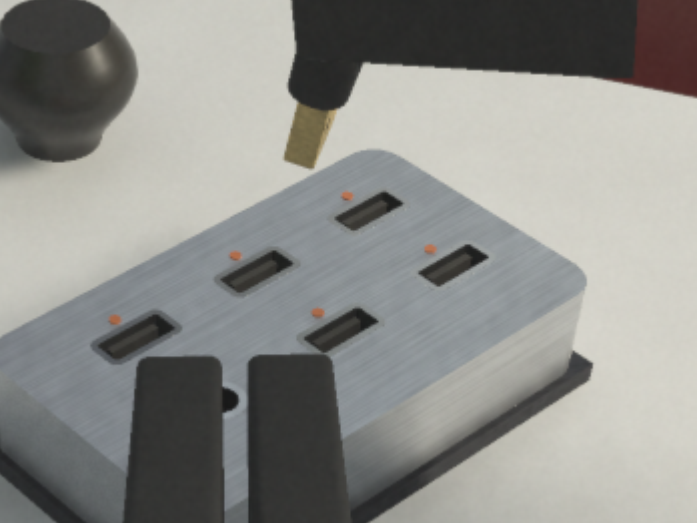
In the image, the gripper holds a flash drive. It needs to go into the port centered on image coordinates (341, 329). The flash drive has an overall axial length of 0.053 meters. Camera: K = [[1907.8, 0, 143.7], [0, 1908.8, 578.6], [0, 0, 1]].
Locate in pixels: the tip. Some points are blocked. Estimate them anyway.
(308, 140)
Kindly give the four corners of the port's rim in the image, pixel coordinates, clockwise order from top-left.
(301, 338), (357, 306), (380, 321), (324, 354)
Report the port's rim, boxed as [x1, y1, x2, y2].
[301, 306, 380, 354]
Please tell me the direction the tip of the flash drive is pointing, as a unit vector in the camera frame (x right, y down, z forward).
[-0.14, 0.59, 0.80]
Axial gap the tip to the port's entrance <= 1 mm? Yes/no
no
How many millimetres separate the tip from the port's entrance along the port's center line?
42 mm
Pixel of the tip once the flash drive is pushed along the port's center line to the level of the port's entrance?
(289, 369)
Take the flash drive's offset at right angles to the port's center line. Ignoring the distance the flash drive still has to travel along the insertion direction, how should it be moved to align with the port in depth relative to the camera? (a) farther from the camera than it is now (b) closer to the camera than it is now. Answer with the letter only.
a
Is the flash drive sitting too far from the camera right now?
No
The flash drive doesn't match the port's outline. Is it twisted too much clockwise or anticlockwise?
anticlockwise
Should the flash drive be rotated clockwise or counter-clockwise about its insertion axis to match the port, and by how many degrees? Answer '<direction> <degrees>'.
clockwise 32
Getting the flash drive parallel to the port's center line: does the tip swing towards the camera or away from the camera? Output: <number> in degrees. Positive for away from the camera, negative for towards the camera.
-6
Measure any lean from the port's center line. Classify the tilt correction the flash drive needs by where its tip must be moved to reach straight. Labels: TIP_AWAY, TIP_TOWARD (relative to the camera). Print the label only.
TIP_TOWARD
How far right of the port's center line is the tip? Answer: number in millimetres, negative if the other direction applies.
-8
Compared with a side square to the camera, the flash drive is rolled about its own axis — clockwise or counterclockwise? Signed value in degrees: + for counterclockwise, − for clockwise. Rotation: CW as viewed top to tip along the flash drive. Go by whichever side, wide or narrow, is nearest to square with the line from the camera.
-5
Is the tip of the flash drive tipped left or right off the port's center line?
left
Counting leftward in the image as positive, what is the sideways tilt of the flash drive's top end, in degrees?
-8°
